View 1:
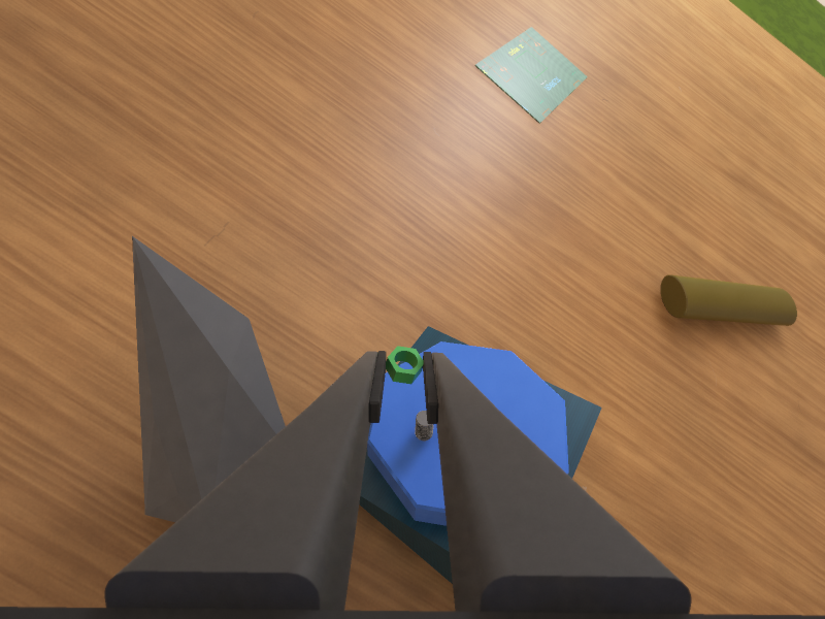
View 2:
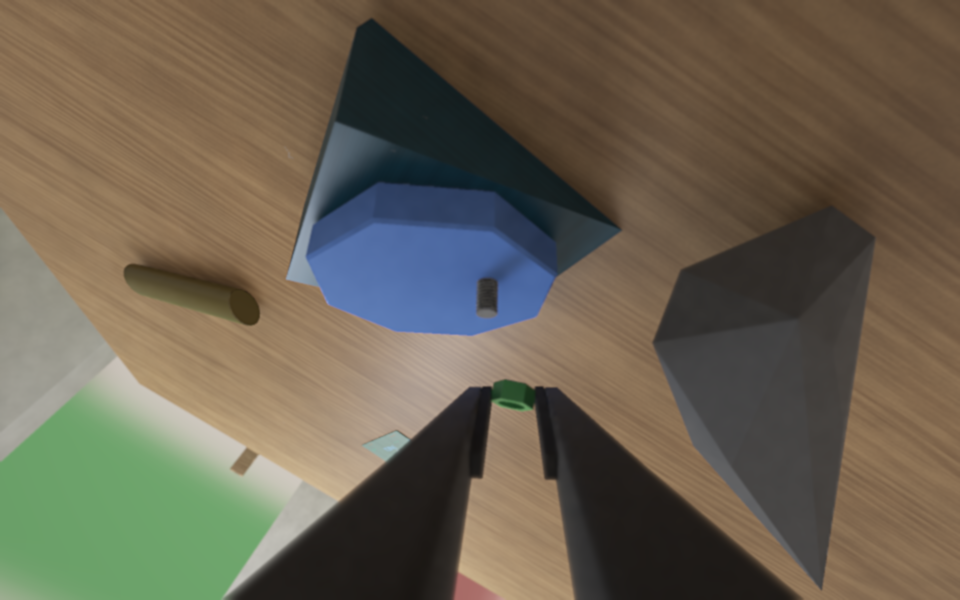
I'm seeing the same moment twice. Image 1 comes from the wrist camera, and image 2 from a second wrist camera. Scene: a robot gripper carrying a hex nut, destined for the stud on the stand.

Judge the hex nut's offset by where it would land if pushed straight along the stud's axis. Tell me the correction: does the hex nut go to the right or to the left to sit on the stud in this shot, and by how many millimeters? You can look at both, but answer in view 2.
To the left, 7 millimeters

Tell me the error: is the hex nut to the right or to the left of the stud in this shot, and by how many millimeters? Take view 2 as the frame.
To the right, 7 millimeters

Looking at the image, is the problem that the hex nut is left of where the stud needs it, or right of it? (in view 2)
It's right of it.

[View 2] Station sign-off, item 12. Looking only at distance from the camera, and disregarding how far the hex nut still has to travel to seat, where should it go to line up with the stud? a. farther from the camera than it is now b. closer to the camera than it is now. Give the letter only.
b

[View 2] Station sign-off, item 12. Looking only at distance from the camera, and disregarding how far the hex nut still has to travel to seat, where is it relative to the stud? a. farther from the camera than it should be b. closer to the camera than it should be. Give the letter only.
a

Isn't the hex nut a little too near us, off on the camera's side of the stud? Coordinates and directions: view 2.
No

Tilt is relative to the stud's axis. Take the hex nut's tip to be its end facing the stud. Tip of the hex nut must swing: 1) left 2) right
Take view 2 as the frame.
1

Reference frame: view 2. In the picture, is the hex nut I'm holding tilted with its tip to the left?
No
